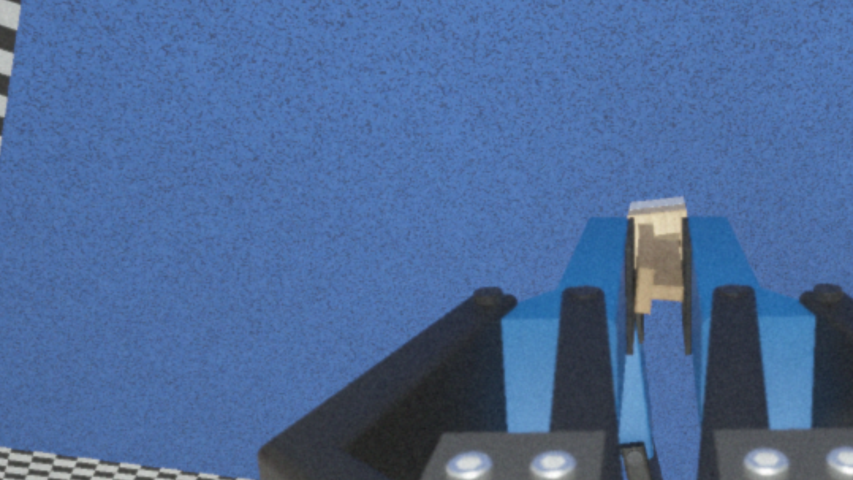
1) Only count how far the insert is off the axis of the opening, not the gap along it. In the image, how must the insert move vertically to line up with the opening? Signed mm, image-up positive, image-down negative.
-1.5 mm
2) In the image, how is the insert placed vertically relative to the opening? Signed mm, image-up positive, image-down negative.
+1.5 mm
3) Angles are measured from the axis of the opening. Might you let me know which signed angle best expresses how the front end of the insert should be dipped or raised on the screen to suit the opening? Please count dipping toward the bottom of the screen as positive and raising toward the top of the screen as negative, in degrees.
+7°
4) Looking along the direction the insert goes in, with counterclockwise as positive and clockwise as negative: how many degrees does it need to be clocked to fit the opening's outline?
12°
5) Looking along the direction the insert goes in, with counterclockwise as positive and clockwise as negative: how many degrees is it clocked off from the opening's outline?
-12°
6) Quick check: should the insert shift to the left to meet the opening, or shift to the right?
It should shift to the right.
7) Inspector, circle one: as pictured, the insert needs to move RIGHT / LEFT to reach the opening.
Right
